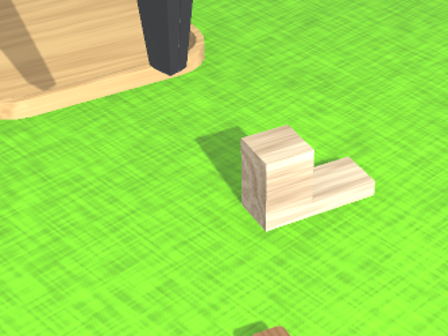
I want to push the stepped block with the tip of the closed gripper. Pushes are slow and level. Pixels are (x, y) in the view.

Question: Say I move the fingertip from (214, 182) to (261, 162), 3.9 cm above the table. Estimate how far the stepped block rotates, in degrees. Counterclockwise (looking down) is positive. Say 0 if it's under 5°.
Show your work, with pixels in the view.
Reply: In the view, it goes mostly right.
The center of mass is at (290, 179). Projected to the push's height, it's at (290, 151).
The push's line passes through the center of mass.
Pushing right, through the center of mass, slides it with almost no turn.
Answer: 0
